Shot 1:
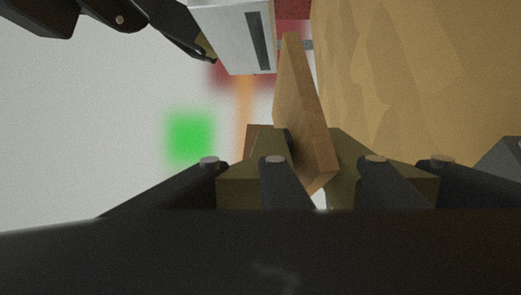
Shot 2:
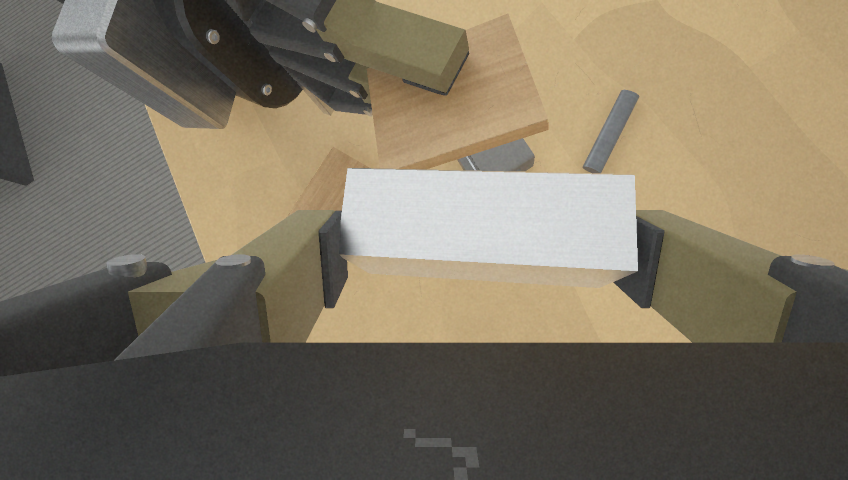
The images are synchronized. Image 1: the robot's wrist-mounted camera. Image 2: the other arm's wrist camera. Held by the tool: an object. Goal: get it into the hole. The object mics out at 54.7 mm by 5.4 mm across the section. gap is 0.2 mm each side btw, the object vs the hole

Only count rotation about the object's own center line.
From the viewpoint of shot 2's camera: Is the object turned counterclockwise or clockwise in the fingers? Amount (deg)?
Counterclockwise, 3°
